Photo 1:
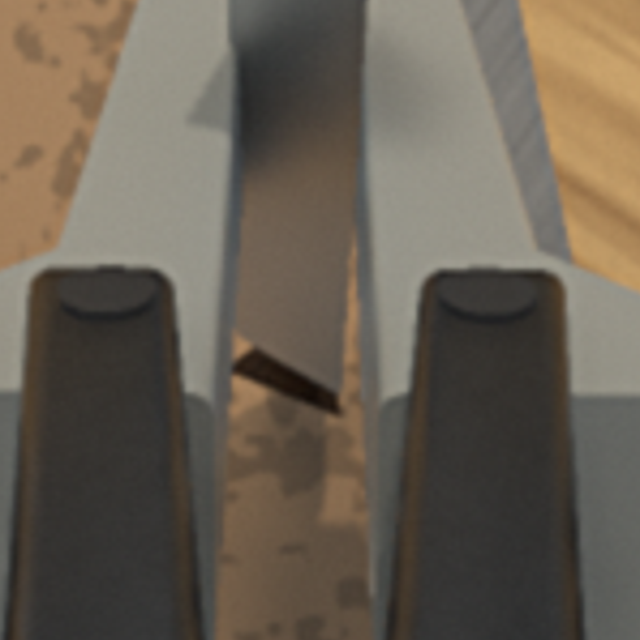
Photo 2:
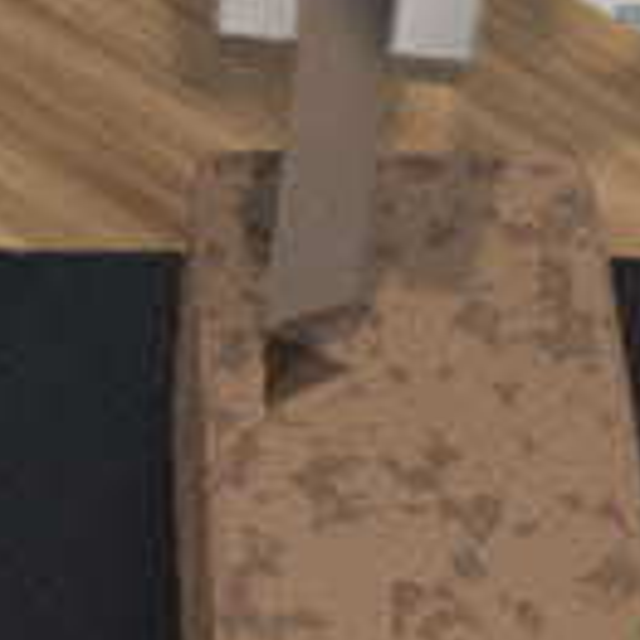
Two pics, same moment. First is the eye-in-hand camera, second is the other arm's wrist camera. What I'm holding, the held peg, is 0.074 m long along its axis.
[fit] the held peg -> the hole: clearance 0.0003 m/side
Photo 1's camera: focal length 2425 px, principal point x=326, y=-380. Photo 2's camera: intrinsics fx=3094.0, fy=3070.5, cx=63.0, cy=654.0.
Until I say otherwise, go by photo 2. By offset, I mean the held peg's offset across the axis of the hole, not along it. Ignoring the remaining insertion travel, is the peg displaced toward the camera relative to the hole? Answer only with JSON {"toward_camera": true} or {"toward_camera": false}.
{"toward_camera": false}
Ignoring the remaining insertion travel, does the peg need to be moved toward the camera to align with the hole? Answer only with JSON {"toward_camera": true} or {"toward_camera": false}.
{"toward_camera": true}
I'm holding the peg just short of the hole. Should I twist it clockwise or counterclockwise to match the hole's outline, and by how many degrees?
Counterclockwise, 8 degrees.
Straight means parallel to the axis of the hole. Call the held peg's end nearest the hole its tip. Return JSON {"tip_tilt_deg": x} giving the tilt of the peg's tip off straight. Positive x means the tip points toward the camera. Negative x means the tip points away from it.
{"tip_tilt_deg": -3}
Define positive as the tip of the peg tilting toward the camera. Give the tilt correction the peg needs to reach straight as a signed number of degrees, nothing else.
3
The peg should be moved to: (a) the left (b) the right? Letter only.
b
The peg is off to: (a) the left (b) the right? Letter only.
a
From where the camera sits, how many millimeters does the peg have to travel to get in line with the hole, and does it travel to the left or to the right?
0.7 mm, to the right
